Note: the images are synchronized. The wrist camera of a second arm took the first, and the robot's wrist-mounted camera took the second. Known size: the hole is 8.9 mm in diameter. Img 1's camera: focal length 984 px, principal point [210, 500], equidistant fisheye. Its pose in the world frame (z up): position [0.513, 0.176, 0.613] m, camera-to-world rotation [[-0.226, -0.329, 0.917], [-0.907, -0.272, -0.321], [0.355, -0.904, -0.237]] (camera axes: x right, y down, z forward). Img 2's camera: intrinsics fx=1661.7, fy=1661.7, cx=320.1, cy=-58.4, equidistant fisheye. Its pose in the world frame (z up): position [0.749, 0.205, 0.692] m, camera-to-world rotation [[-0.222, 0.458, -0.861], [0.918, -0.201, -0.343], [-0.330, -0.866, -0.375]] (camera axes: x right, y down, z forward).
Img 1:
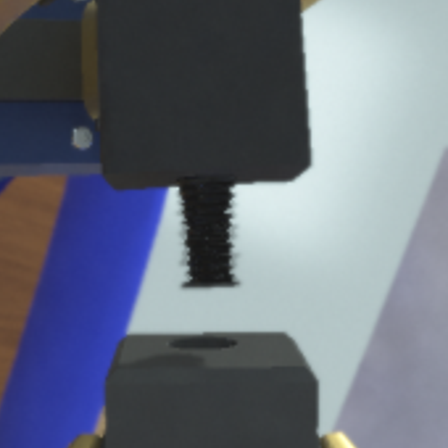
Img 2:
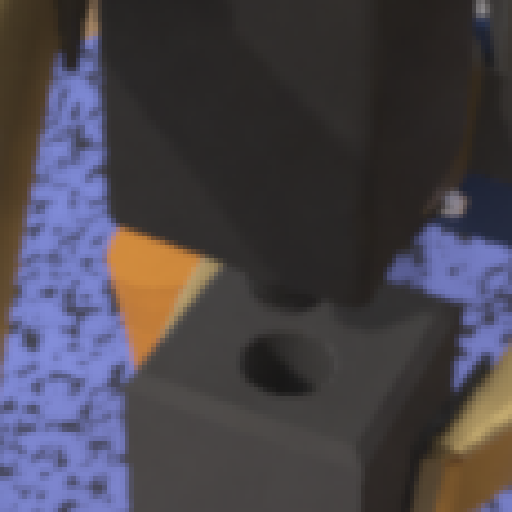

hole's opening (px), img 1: [202, 342]
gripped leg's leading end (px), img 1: [210, 287]
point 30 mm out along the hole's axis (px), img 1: [200, 110]
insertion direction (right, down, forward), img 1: [0.01, 0.94, 0.34]
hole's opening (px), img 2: [288, 361]
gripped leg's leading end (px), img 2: [289, 284]
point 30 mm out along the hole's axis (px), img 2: [296, 99]
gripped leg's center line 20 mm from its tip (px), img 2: [292, 123]
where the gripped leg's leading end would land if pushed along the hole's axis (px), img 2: [287, 344]
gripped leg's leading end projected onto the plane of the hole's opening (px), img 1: [211, 345]
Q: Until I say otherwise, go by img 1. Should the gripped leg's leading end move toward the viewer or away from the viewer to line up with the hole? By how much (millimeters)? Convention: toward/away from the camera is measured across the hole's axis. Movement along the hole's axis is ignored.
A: away, 2.2 mm
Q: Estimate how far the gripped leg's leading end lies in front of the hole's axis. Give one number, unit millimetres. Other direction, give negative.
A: +2.2
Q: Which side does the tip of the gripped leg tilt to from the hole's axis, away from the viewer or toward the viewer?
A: toward
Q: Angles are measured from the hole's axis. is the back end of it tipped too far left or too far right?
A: left
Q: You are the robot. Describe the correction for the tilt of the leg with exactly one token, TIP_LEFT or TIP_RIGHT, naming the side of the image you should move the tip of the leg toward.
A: TIP_LEFT
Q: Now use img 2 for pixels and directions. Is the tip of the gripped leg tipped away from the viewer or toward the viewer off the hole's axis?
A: away
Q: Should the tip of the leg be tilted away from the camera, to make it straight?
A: No
